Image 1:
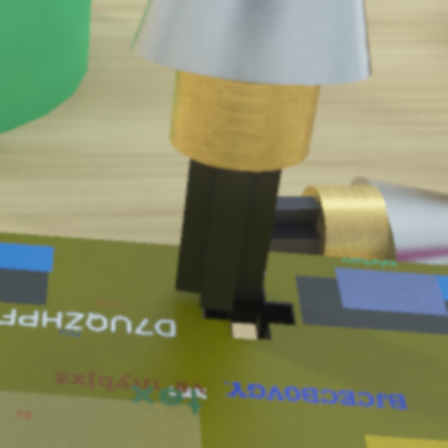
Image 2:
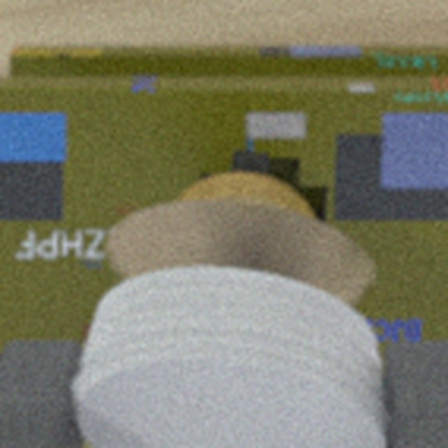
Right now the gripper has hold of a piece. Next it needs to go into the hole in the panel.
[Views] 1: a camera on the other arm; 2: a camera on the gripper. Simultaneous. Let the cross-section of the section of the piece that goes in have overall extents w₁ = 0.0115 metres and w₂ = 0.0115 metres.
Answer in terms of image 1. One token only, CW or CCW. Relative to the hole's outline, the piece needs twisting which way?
CCW
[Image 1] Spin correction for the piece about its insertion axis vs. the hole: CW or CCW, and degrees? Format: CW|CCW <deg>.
CCW 8
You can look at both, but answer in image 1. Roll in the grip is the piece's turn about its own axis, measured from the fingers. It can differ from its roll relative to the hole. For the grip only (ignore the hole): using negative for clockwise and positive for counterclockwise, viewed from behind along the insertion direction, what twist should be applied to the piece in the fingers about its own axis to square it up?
8°
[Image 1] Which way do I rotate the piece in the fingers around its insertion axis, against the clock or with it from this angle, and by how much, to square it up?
Against the clock, 8°
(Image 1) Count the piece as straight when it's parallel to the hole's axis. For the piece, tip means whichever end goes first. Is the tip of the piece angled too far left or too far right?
Too far right
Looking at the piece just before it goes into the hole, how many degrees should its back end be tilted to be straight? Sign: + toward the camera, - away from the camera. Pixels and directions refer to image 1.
+3°
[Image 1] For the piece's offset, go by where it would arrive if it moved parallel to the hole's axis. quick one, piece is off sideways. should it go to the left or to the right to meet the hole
to the right
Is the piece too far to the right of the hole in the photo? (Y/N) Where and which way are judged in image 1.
N
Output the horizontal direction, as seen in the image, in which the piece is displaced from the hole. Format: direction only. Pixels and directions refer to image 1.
left
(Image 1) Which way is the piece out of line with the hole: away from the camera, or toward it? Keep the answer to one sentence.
It is out of line away from the camera.
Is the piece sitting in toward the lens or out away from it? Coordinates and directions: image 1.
out
